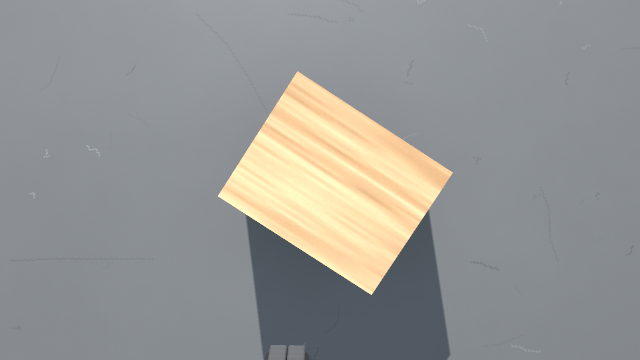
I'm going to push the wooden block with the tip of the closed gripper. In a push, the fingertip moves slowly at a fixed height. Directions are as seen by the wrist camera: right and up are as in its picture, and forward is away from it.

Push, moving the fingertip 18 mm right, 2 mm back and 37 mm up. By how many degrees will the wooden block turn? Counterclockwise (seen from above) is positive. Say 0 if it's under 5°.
16

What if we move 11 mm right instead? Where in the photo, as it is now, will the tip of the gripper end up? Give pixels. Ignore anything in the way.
[324, 357]

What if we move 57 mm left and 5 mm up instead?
[107, 341]
